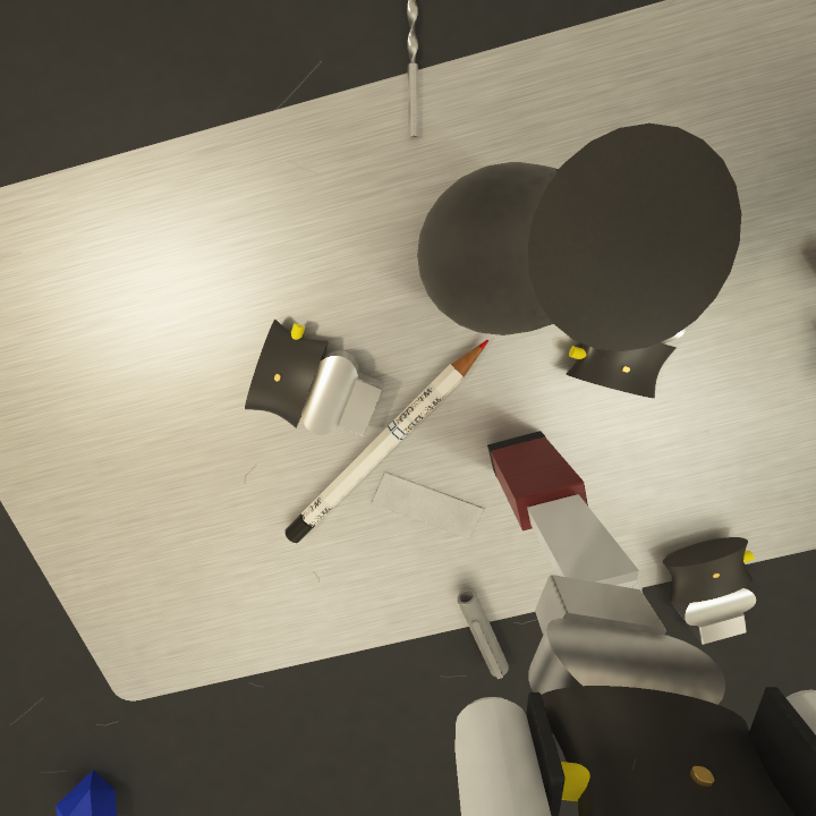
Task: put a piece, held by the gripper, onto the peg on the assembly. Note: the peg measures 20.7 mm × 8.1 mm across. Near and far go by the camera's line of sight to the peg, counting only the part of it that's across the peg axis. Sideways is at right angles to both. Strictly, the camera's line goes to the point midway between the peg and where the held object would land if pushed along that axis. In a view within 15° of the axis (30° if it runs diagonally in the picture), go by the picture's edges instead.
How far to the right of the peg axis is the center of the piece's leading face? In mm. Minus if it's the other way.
-6.2
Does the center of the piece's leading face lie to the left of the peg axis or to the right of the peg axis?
left
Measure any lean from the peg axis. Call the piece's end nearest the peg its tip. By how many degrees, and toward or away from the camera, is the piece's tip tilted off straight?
3 degrees, toward the camera.
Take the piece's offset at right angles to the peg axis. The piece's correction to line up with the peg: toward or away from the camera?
Away
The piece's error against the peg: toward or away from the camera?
Toward
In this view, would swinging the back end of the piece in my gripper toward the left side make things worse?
Yes
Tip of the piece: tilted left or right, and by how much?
Right by 3°
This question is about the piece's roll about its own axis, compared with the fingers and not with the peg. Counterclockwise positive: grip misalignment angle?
-13°
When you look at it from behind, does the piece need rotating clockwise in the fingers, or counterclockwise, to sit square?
counterclockwise
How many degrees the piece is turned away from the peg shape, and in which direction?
27° clockwise
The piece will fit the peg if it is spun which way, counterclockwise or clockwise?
counterclockwise
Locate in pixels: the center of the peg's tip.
(609, 593)
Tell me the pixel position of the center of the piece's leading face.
(587, 600)
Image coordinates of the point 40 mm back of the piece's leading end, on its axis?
(665, 762)
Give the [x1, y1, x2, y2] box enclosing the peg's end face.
[578, 579, 639, 607]
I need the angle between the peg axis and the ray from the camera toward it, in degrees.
45 degrees
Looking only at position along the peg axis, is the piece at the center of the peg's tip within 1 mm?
no
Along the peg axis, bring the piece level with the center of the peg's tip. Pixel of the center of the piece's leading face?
(571, 573)
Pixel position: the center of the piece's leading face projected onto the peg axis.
(627, 621)
